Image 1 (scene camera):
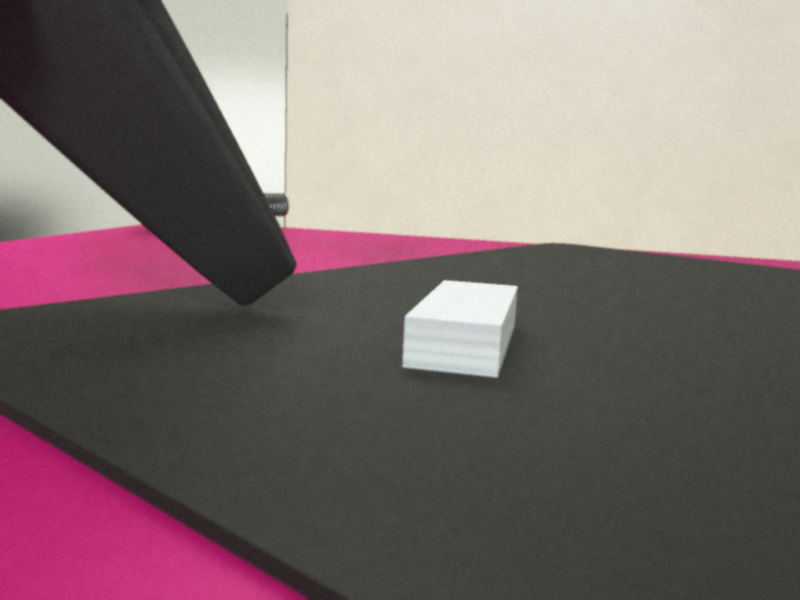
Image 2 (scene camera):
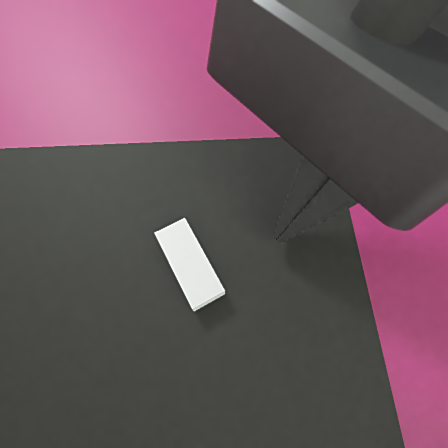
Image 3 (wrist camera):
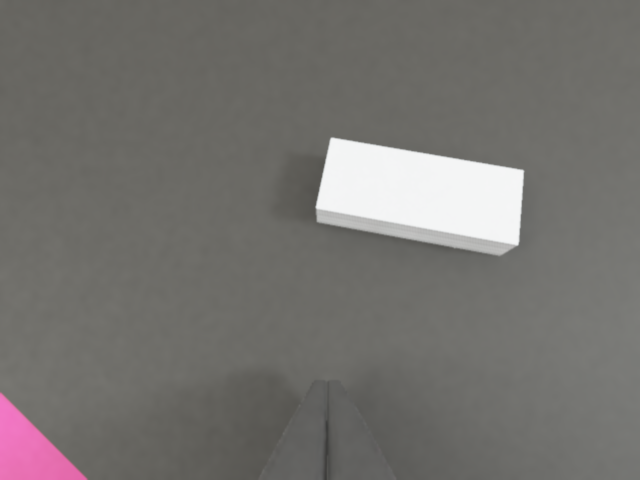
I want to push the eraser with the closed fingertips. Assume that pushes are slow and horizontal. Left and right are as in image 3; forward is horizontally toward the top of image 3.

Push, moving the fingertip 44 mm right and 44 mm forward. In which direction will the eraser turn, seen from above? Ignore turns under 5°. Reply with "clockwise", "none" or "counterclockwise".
counterclockwise
